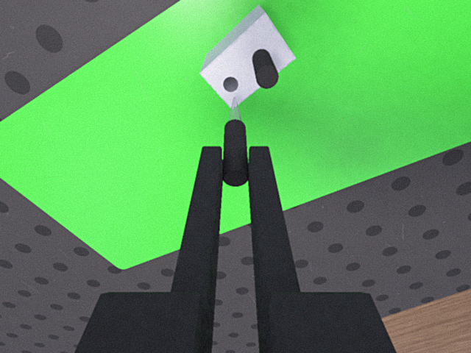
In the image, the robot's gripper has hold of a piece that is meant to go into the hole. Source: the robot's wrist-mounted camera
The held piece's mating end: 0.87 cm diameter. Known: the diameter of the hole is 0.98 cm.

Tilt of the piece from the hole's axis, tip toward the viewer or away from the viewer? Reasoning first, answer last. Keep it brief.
If it were straight, the piece would be seen about 20° from end-on
It's seen about 26° from end-on
Its tail end leans 26 - 20 = 6° away from the viewer, so its tip points toward the viewer
So: toward
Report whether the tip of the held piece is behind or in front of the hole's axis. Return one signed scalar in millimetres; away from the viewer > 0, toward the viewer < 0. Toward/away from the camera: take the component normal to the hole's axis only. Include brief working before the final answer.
Tip at (234, 97), hole at (230, 84)
Gap along the axis ≈ 11.7 mm
Pushed straight in, it lands at (234, 91)
Its miss has a component of 6.8 px away from the viewer
Scale that way ≈ 1.55 px/mm
Offset = 6.8 / 1.55 = 4.4 mm
So: 4.4
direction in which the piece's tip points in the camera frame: [-0.01, -0.67, 0.74]
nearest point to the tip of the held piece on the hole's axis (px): (230, 90)
